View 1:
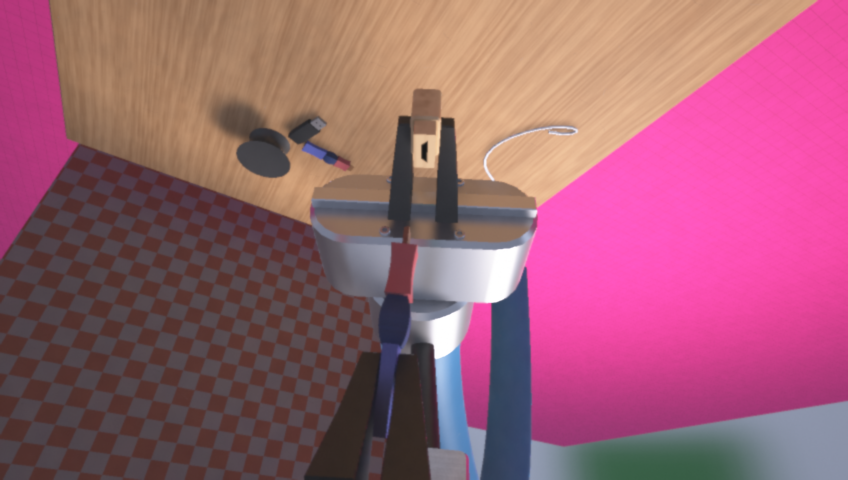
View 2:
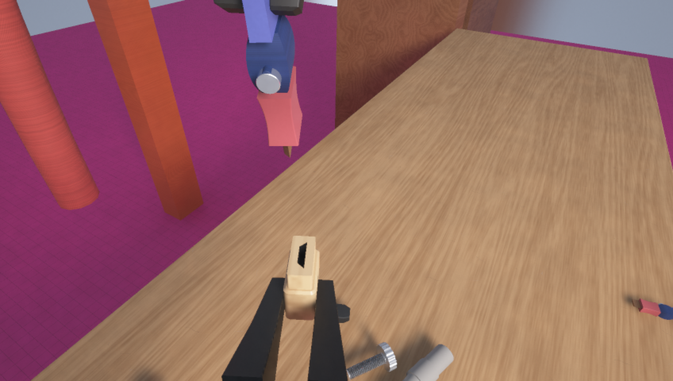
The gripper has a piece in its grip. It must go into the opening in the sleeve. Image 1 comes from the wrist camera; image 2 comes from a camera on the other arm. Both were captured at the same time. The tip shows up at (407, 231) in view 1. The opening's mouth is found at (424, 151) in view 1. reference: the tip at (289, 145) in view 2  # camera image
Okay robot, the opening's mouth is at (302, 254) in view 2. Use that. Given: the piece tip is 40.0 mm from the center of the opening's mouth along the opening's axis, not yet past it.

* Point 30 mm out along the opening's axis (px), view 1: (420, 216)
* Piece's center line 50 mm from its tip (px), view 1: (385, 396)
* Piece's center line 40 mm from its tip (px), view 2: (262, 4)
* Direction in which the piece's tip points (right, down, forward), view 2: [0.03, 0.61, 0.79]
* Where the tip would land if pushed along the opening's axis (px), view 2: (293, 242)
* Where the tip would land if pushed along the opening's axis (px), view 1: (414, 140)
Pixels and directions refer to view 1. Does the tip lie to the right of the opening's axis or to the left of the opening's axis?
Left
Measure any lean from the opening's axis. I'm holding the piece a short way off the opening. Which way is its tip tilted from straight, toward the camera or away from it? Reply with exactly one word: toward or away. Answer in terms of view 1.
toward
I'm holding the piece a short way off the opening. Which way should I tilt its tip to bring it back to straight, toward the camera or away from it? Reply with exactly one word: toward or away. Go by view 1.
away
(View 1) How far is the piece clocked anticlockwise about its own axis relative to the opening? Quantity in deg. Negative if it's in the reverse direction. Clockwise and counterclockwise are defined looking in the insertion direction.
0.0
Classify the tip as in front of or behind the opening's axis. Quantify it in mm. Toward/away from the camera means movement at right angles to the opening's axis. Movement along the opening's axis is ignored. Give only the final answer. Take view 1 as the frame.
In front, 5.4 mm
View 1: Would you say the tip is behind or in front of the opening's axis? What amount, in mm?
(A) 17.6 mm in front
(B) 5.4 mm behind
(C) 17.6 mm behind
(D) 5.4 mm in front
D
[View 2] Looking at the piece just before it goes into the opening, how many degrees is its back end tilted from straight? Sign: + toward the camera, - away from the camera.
+13.5°
